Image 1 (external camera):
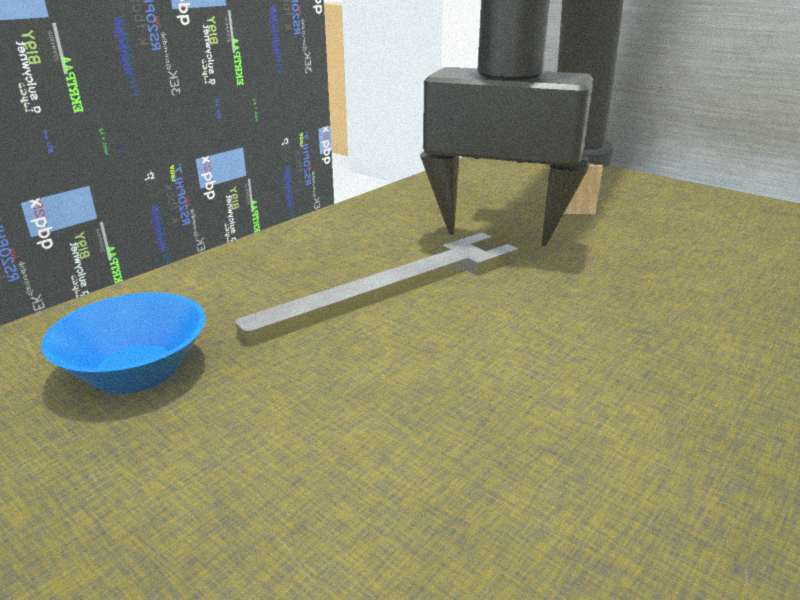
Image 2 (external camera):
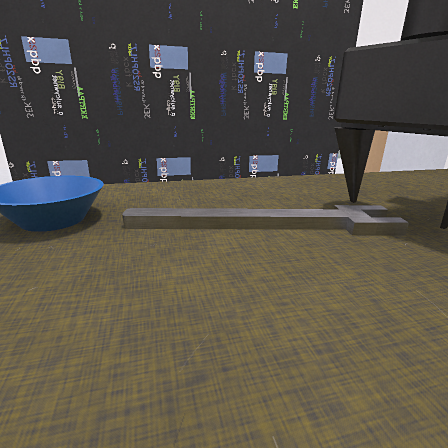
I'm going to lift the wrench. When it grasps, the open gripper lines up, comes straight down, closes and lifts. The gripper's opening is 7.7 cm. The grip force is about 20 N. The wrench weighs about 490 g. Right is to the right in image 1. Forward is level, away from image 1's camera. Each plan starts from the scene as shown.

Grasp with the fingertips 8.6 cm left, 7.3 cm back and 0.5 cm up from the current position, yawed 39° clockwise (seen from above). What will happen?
The fingers miss it, and close on air.

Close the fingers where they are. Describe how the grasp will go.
A finger catches its edge, and pushes it aside.

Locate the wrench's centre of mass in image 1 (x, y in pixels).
(398, 280)

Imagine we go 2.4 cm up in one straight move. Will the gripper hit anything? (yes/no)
no

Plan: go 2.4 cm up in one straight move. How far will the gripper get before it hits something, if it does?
All the way

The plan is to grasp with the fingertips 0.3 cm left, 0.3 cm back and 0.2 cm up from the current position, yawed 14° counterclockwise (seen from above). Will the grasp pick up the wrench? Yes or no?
No
